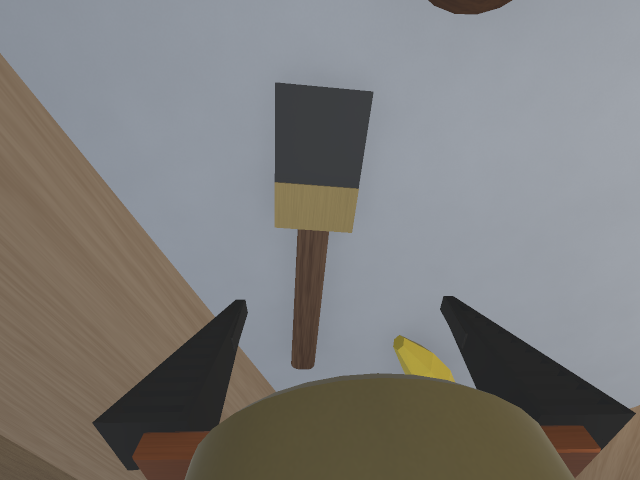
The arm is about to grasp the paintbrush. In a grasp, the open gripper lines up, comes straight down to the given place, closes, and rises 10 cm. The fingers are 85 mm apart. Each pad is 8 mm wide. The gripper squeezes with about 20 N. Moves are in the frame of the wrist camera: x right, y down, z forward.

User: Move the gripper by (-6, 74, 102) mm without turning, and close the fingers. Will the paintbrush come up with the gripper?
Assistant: No

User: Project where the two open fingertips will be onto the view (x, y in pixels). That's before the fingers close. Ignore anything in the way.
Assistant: (272, 368) and (377, 366)
